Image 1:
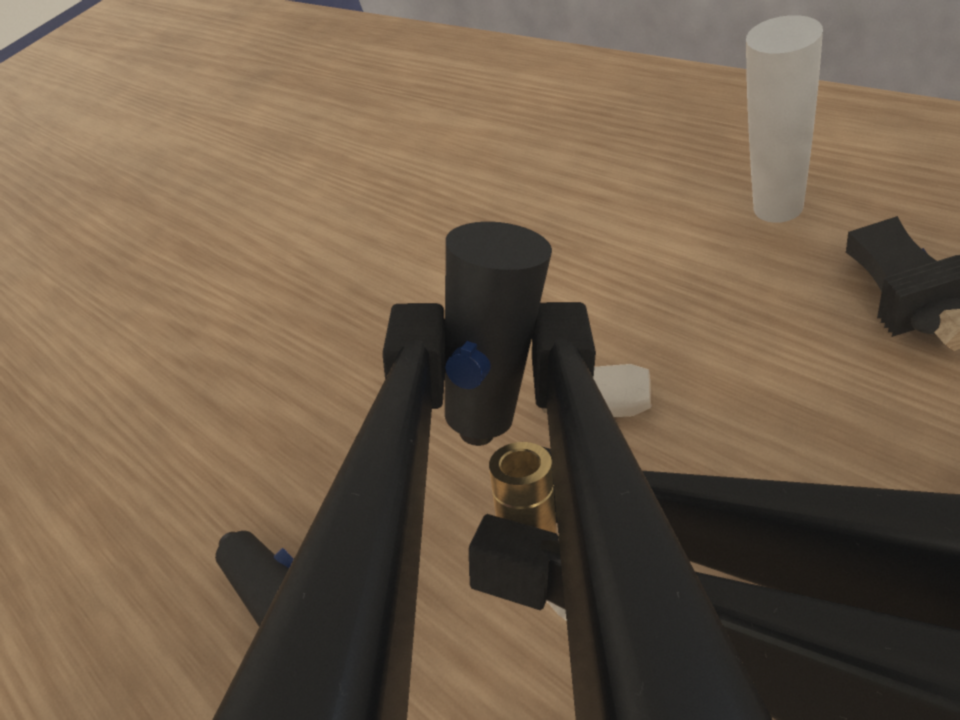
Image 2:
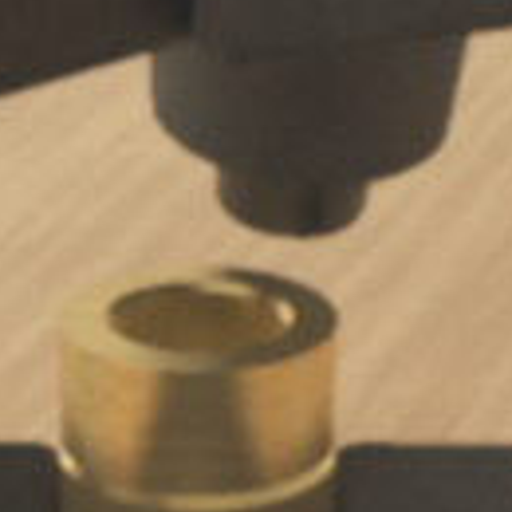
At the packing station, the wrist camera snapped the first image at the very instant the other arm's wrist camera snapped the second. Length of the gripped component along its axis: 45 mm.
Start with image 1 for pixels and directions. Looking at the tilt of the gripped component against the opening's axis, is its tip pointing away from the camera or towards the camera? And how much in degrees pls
Away, 1°
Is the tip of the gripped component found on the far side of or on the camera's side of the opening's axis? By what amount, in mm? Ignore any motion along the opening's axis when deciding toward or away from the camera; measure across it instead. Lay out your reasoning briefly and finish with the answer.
Image 1: tip at [476, 434], opening at [520, 462]
Image 2: tip at [289, 200], opening at [198, 316]
Let g be the gap along the axis, d the offset away from image 1's camera, and s the offset to the right in image 1
s ≈ -8.2 mm
In image 1 it looks 6.8 mm out along the axis: 0.74 g + 0.68 d + 0.02 s = 6.8
In image 2 it looks 4.4 mm across the axis (right is positive): 0.91 d + 0.42 s = 4.4
Solving: g = 1.5 mm, d = 8.6 mm
Answer: Far side, 8.6 mm
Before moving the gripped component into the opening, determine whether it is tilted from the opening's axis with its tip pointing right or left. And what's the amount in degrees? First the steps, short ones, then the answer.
Tip at [476, 434]
30 mm back along its center line: [490, 314]
If it were straight, that would be at [459, 314]
The difference has a component of 31.3 px right
At about 5.27 px/mm, that's 31.3 / 5.27 = 5.9 mm
Its back end leans asin(5.9 / 30) = 11° that way, so its tip points left
Answer: Left, 11°
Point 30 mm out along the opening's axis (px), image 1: [507, 340]
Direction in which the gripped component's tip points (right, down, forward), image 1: [-0.09, 0.82, 0.57]
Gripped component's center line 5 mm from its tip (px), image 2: [300, 109]
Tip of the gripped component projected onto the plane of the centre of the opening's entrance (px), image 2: [289, 229]
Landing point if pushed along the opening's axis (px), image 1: [477, 440]
